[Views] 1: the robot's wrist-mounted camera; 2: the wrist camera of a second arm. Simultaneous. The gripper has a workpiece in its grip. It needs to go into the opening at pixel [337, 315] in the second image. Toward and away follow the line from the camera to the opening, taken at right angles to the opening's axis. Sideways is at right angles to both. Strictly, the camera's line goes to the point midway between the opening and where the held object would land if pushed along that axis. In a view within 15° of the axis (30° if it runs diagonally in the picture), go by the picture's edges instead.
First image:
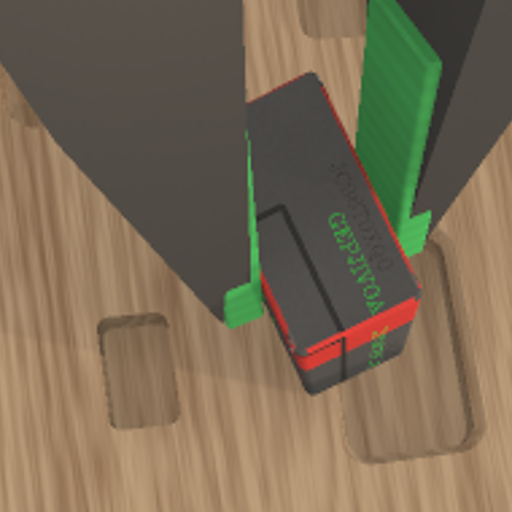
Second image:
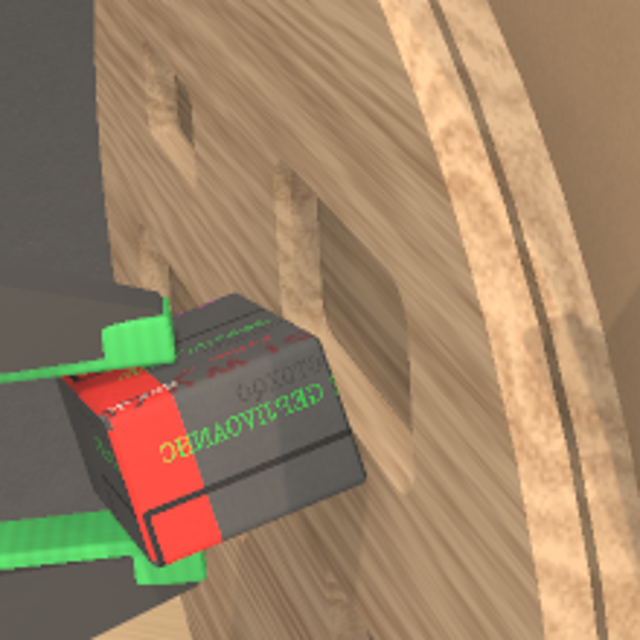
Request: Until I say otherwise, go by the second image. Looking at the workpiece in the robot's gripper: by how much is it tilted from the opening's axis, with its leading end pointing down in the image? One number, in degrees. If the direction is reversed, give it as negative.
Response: -10.8

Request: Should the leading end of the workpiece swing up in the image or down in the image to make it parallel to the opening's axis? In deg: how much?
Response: 10.8° down

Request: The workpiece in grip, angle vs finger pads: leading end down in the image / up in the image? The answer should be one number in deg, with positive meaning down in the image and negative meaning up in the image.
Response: -11.1

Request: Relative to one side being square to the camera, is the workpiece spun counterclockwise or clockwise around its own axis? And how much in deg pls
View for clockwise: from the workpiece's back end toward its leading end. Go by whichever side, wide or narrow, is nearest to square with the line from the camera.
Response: 17.2° clockwise

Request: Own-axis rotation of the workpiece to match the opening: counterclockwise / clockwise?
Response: Clockwise

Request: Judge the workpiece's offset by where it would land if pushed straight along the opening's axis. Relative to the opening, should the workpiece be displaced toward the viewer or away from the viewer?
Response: Toward the viewer
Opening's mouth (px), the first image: x=398, y=341
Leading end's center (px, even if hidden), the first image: x=315, y=288
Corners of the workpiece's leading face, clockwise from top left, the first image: x=231, y=226, x=320, y=182, x=401, y=350, x=310, y=394
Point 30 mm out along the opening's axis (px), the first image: x=442, y=278
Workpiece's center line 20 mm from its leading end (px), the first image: x=310, y=248
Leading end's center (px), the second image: x=298, y=379
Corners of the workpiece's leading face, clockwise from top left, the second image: x=238, y=294, x=319, y=338, x=368, y=477, x=280, y=414
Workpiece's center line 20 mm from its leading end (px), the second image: x=182, y=426
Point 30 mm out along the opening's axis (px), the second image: x=142, y=349
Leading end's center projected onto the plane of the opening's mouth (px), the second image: x=312, y=376
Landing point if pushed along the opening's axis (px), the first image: x=314, y=292

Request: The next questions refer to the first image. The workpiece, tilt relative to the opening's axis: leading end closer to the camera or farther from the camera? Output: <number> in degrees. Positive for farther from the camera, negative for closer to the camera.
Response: 8.7
